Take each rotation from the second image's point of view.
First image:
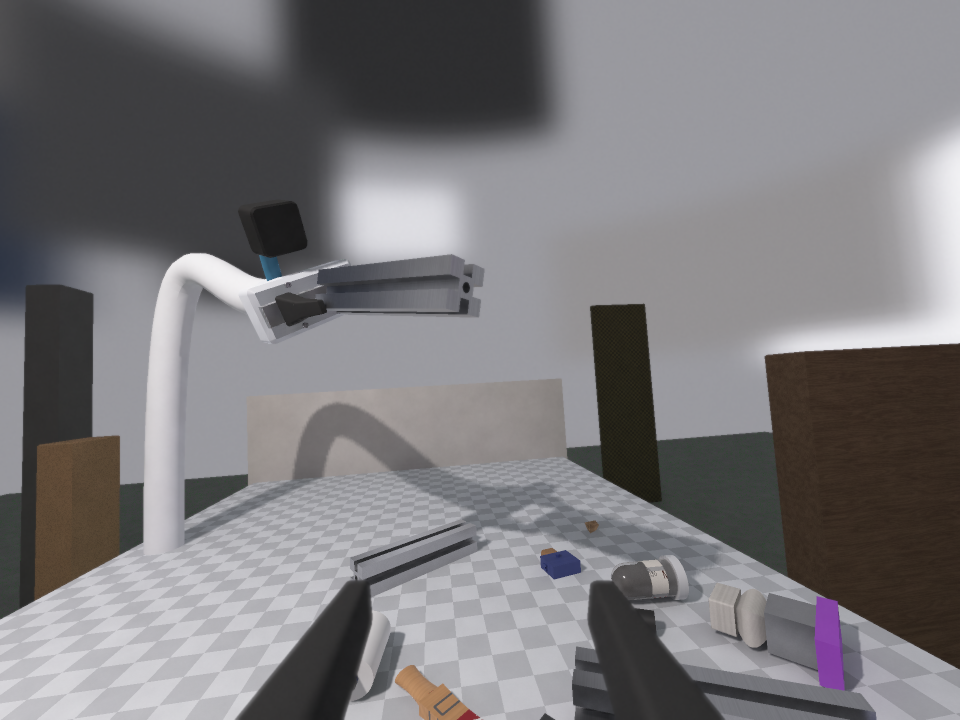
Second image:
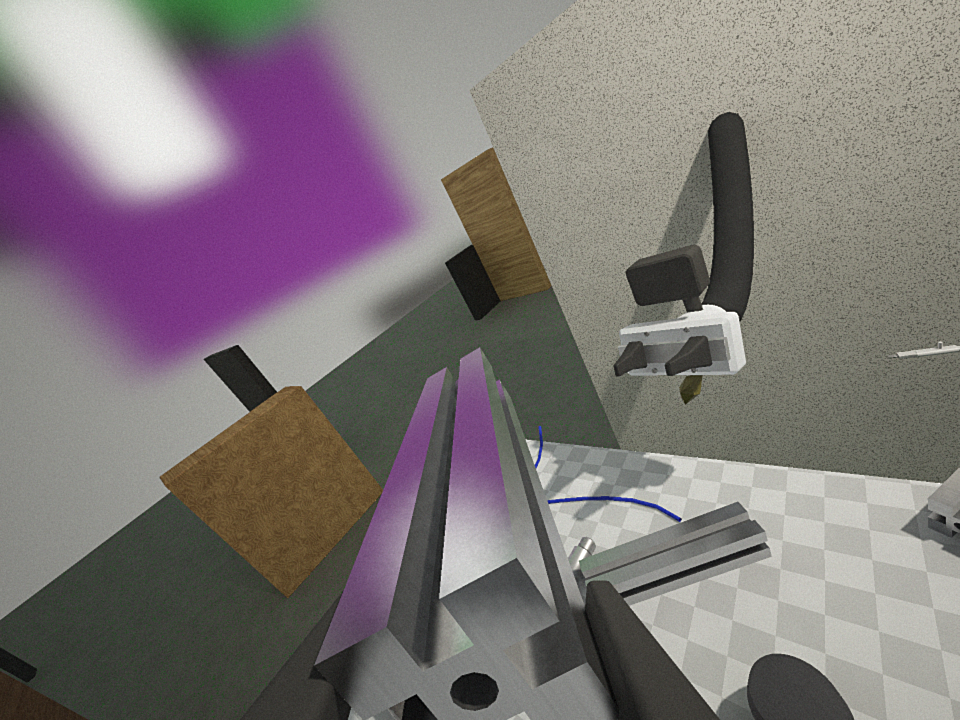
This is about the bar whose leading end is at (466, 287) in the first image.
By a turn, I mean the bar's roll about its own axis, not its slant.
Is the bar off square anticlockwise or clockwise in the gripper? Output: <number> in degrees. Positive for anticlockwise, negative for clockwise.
31
